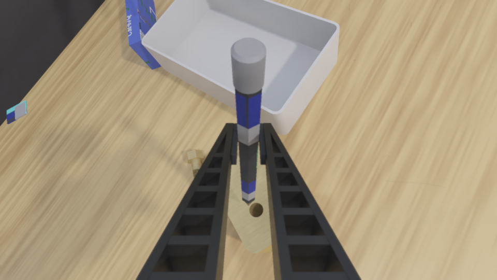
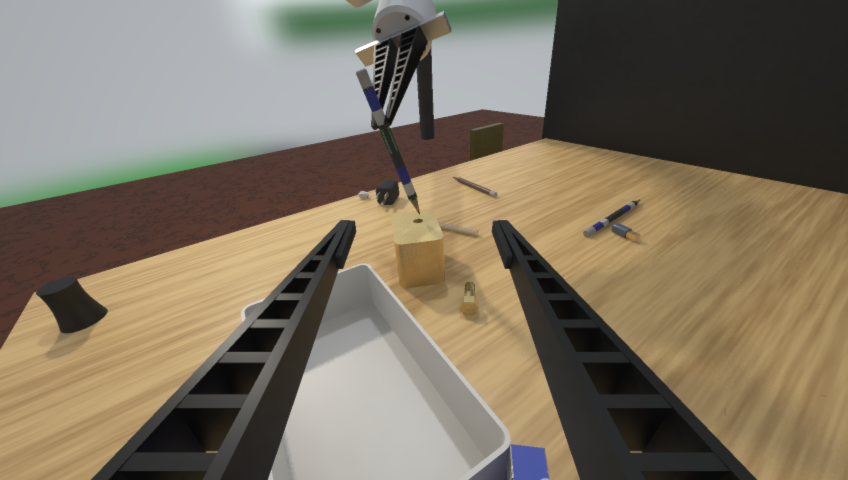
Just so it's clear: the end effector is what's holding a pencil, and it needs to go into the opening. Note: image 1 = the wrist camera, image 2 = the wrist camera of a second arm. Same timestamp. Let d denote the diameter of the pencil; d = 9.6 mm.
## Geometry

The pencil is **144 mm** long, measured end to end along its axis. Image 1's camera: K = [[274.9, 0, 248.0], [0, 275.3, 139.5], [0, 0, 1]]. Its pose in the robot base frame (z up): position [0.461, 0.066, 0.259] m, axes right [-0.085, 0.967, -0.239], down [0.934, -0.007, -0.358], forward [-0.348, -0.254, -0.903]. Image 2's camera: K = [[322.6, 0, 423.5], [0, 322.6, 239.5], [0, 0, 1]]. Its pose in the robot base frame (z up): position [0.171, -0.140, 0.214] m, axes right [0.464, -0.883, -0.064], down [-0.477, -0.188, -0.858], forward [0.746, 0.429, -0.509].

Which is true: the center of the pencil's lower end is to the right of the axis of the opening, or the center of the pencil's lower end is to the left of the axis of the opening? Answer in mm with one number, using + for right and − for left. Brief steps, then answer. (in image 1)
Leading end at [248, 205], opening at [256, 209]
Gap along the axis ≈ 9.8 mm
Pushed straight in, it lands at [251, 206]
Its miss has a component of 4.7 px left
Scale that way ≈ 1.31 px/mm
Offset = 4.7 / 1.31 = 3.6 mm
Answer: -3.6
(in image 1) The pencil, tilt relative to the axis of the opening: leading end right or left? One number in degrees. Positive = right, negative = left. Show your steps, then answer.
Leading end at [248, 205]
50 mm back along its center line: [248, 179]
If it were straight, that would be at [226, 191]
The difference has a component of 20.5 px right
At about 1.73 px/mm, that's 20.5 / 1.73 = 11.8 mm
Its back end leans asin(11.8 / 50) = 14° that way, so its leading end points left
Answer: -14
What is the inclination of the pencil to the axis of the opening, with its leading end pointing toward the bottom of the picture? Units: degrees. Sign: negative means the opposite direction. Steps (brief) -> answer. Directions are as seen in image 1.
Leading end at [248, 205]
50 mm back along its center line: [248, 179]
If it were straight, that would be at [226, 191]
The difference has a component of 12.5 px toward the top of the picture
At about 1.78 px/mm, that's 12.5 / 1.78 = 7.0 mm
Its back end leans asin(7.0 / 50) = 8° that way, so its leading end points toward the bottom of the picture
Answer: 8
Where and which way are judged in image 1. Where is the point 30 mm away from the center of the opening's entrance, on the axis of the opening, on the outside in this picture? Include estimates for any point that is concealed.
[246, 203]
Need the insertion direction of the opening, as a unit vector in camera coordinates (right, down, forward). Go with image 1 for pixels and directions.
[0.24, 0.36, 0.90]
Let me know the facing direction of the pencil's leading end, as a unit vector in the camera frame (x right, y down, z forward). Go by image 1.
[0.00, 0.50, 0.87]
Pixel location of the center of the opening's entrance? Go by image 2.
[418, 220]
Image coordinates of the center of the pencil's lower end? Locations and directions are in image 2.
[419, 214]
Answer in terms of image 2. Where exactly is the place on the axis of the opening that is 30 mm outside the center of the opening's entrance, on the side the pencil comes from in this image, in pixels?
[415, 195]
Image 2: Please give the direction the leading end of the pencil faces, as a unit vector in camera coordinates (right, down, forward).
[0.33, 0.79, 0.51]
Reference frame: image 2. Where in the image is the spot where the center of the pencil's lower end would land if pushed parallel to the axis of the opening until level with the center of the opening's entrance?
[420, 222]
